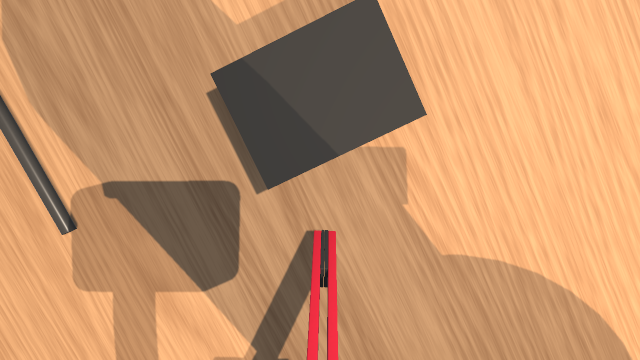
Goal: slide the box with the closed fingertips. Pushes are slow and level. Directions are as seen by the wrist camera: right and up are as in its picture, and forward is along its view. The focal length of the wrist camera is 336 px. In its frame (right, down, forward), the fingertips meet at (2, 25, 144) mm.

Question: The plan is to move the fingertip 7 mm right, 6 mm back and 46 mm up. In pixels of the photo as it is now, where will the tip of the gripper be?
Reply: (341, 128)

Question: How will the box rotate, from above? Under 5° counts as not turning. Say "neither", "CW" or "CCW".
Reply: CCW
